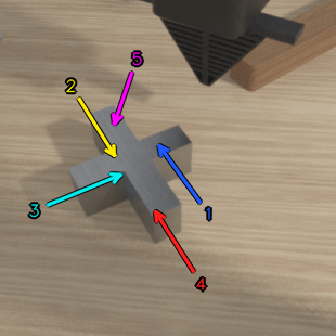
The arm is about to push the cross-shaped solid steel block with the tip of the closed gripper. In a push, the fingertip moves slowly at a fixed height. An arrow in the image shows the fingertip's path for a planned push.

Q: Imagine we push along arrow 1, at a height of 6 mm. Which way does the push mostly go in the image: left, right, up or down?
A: up

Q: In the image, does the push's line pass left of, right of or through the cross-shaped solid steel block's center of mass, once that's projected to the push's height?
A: Right of it

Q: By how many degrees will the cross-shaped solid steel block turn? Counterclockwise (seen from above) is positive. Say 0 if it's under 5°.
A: 45
